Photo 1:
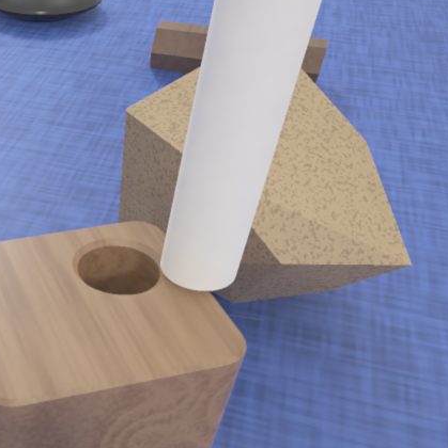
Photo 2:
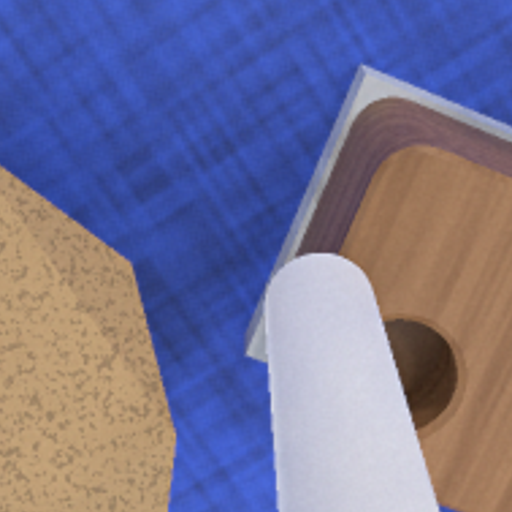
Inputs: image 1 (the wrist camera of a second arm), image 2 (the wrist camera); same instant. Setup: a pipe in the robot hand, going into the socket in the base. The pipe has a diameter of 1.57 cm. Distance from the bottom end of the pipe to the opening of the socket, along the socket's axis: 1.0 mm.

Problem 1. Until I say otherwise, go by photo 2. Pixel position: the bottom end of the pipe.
x=319, y=306

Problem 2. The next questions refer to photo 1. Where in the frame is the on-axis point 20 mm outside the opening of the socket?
x=131, y=182

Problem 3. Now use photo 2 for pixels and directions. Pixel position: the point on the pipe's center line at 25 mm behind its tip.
x=330, y=368

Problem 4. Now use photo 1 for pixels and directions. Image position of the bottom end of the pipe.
x=197, y=267

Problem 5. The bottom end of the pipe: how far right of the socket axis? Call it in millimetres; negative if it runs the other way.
16.2

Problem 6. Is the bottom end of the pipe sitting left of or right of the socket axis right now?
Right

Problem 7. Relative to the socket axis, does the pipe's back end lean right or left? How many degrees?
0°

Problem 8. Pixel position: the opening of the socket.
x=119, y=265

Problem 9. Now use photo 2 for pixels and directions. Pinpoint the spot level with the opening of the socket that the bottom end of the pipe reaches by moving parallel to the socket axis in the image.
x=319, y=304

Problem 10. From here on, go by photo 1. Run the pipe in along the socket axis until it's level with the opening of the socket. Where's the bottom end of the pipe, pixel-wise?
x=196, y=271

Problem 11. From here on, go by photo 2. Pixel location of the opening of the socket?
x=397, y=380

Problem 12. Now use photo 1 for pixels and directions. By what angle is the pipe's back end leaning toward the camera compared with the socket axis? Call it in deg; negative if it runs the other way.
0

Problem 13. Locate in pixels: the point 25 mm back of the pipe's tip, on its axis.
x=225, y=159

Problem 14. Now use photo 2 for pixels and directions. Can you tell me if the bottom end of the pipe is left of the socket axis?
Yes

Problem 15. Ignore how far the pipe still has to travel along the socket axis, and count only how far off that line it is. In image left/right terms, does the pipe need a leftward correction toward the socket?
No

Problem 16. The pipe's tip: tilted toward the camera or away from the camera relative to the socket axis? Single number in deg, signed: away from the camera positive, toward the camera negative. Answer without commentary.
0

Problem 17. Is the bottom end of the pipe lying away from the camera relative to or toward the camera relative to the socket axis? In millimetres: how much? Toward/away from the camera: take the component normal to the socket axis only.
Toward, 14.1 mm

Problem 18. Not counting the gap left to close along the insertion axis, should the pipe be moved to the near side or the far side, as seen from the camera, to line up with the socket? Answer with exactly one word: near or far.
far
